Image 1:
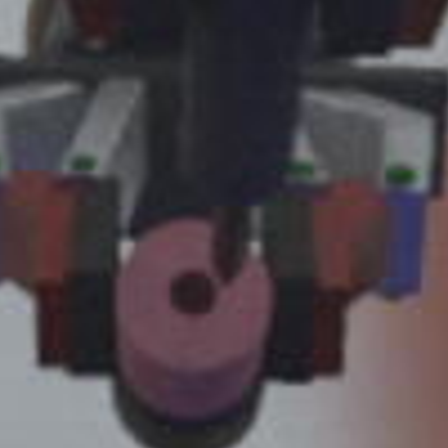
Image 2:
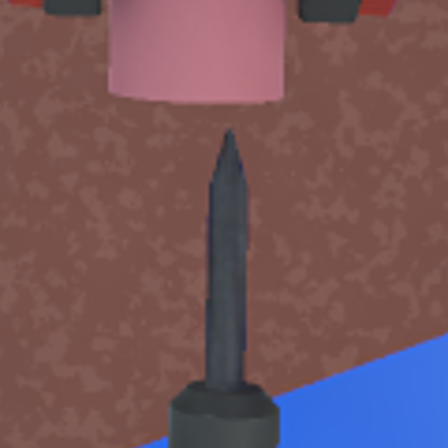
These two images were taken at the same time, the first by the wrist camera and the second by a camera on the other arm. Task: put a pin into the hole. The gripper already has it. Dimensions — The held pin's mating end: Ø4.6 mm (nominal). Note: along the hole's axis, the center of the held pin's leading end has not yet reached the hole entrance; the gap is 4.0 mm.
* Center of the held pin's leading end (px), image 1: (226, 285)
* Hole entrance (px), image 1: (193, 292)
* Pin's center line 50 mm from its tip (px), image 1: (245, 63)
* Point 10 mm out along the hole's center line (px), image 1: (195, 264)
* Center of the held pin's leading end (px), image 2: (229, 128)
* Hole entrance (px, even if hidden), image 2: (195, 93)
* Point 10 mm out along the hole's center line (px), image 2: (193, 179)
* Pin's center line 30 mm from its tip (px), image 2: (224, 395)
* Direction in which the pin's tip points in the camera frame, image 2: [0.03, -0.99, 0.12]
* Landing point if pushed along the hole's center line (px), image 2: (230, 94)
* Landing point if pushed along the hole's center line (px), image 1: (224, 296)
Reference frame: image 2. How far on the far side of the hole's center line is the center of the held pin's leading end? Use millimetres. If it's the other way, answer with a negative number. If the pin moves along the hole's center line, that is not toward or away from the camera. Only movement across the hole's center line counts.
+1
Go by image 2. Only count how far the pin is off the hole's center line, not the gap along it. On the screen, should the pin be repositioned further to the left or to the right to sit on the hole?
It should be repositioned further to the left.
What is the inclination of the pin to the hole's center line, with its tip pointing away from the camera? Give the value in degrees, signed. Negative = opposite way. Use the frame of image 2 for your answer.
+5.8
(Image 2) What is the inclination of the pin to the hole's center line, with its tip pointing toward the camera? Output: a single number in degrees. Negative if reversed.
-5.8
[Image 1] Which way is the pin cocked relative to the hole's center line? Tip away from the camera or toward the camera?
Toward
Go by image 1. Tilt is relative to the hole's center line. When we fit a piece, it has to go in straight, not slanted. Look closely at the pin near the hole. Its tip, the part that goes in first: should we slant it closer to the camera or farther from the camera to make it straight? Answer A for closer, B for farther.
B
